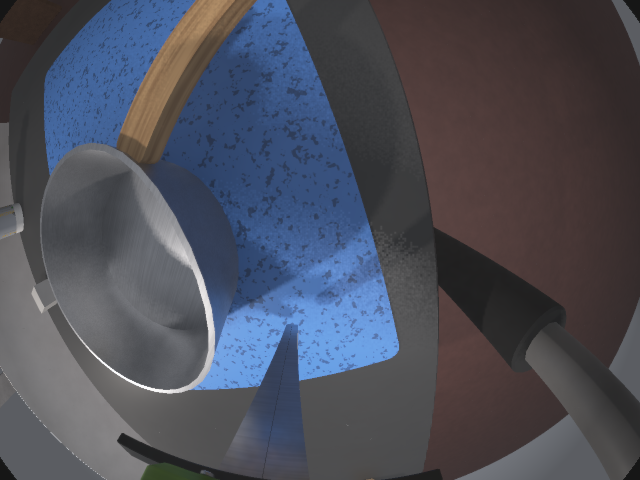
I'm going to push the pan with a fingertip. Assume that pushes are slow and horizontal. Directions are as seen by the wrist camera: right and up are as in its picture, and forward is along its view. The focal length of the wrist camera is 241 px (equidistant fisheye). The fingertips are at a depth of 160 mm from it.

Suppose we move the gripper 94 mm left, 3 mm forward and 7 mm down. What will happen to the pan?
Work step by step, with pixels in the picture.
The push goes from [292, 327] to [179, 324].
In the picture, it goes mostly left.
The center of mass is at [139, 258]. Projected to the push's height, it's at [148, 254].
The push's line passes below the center of mass.
Pushing left, below the center of mass, turns it clockwise.
Answer: It slides, and turns clockwise by about 25° (seen from above).

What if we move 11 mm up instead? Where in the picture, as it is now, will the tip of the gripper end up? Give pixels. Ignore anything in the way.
[292, 313]

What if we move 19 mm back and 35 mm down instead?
[291, 384]

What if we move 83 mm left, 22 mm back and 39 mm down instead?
[182, 375]
